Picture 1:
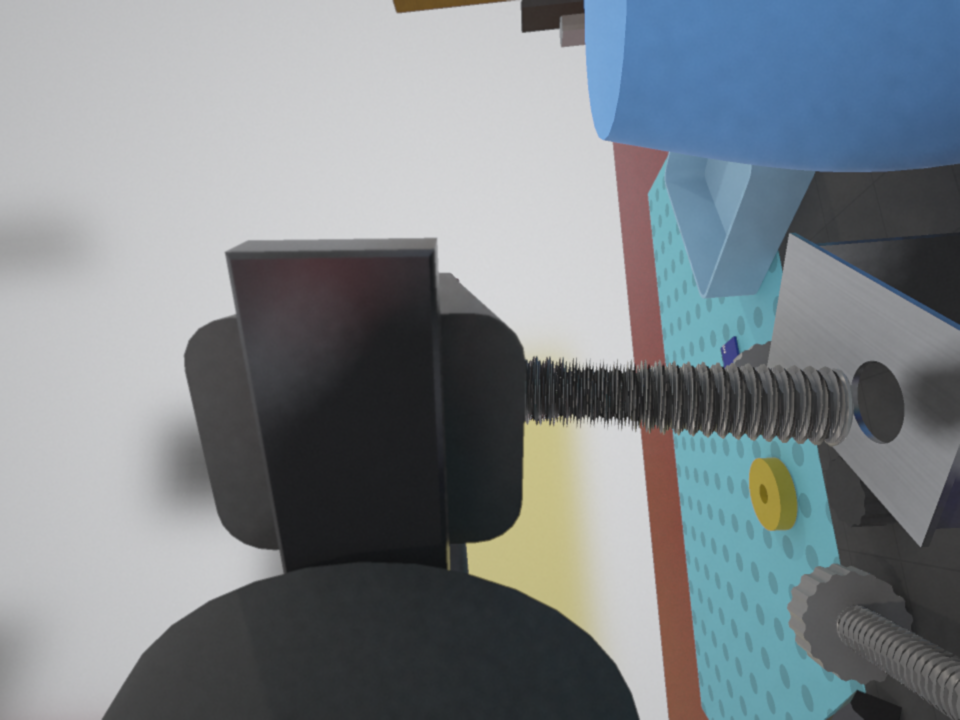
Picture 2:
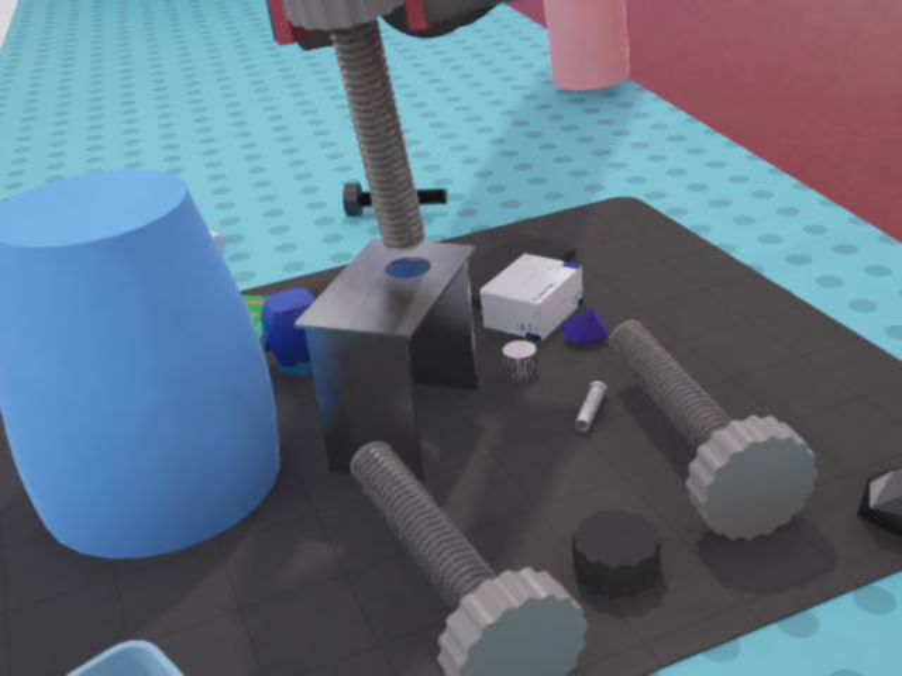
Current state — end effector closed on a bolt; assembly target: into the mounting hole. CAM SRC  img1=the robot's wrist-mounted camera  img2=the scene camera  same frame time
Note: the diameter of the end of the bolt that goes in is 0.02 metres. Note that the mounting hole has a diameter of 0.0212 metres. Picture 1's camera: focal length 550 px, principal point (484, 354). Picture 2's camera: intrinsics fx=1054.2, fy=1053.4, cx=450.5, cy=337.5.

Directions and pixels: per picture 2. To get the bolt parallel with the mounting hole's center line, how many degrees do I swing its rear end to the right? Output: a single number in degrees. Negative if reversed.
5.7

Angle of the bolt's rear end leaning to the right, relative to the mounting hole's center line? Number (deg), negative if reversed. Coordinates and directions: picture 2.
-5.7

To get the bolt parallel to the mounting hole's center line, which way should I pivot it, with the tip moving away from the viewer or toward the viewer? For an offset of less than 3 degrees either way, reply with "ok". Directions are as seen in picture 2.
toward

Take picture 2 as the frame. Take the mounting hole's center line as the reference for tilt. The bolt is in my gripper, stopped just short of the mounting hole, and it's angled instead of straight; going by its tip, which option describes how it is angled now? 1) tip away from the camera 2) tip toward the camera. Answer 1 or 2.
1

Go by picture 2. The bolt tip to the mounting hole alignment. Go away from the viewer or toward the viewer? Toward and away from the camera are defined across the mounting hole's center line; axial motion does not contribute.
toward

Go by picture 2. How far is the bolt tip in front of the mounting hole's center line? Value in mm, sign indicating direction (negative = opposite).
-3.9

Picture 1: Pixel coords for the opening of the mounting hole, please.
(875, 402)

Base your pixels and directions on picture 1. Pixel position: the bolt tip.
(837, 406)

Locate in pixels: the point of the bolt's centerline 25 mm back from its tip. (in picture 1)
(730, 400)

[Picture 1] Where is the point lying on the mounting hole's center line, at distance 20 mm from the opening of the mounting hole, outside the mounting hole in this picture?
(794, 406)

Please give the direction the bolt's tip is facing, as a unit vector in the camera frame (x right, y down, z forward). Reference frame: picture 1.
[0.98, 0.04, -0.21]

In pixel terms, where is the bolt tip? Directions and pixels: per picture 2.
(404, 240)

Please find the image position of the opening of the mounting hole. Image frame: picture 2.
(407, 267)

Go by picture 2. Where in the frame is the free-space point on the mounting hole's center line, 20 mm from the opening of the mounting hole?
(403, 226)

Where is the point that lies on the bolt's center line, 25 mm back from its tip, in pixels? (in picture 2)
(393, 192)

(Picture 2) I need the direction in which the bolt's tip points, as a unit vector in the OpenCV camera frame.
[0.17, 0.76, 0.62]

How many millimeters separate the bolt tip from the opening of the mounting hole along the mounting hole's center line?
11.5 mm

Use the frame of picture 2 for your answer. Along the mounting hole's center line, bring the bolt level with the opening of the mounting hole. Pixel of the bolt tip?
(407, 263)

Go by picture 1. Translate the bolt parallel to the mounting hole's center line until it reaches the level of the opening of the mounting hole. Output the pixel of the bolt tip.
(885, 403)
